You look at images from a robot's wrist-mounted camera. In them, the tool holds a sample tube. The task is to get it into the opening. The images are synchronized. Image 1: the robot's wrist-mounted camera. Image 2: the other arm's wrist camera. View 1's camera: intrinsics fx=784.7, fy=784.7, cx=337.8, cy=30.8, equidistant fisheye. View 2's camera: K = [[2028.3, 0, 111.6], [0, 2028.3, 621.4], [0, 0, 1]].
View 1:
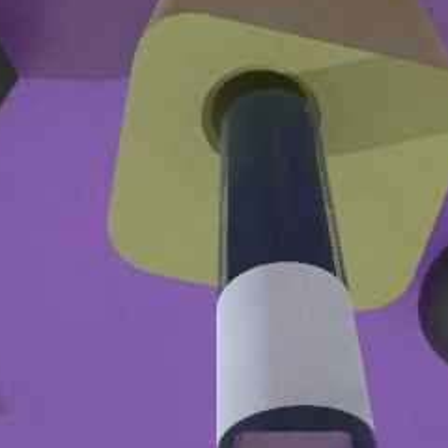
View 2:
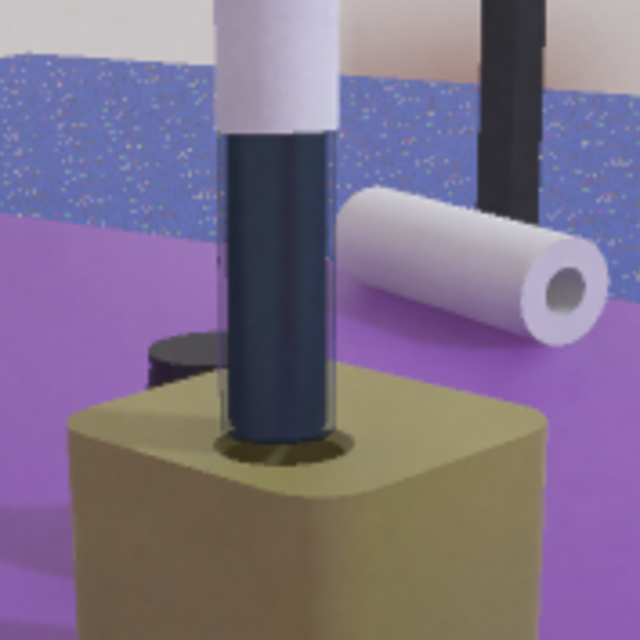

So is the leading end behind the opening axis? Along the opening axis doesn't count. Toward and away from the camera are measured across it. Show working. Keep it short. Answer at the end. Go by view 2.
View 2: leading end at (278, 434), opening at (284, 443)
View 1: leading end at (270, 127), opening at (261, 120)
Let g be the gap along the axis, d the offset away from view 2's camera, and s the offset to the right in view 2
s ≈ -0.9 mm
In view 2 it looks 1.5 mm out along the axis: 0.95 g + 0.3 d = 1.5
In view 1 it looks 1.3 mm out along the axis: 0.45 g + 0.73 d + 0.51 s = 1.3
Solving: g = 1.0 mm, d = 1.8 mm
So: yes
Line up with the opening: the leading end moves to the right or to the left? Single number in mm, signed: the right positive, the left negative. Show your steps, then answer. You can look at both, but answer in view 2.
Leading end at (278, 434), opening at (284, 443)
Gap along the axis ≈ 1.0 mm
Pushed straight in, it lands at (278, 440)
Its miss has a component of 5.9 px to the left
Scale that way ≈ 6.51 px/mm
Offset = 5.9 / 6.51 = 0.9 mm
So: 0.9
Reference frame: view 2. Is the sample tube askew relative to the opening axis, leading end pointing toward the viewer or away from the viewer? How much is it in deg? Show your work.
If it were straight, the sample tube would be seen about 73° from end-on
It's seen about 79° from end-on
Its back end leans 79 - 73 = 6° away from the viewer, so its leading end points toward the viewer
So: toward, 6 degrees
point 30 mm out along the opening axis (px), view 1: (256, 211)
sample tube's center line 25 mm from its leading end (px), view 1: (276, 214)
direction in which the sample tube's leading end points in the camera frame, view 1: [-0.11, -0.43, 0.89]
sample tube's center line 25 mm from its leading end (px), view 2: (277, 271)
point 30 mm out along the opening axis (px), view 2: (282, 250)
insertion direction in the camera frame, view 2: [0.04, 0.92, 0.38]
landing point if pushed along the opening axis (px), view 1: (270, 125)
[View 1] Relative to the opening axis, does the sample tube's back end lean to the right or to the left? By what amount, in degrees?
right, 3 degrees
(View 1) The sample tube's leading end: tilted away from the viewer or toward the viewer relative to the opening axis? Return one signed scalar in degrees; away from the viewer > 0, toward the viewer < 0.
-5
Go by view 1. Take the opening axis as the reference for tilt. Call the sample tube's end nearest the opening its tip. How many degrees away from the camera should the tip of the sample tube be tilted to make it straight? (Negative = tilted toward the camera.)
5°
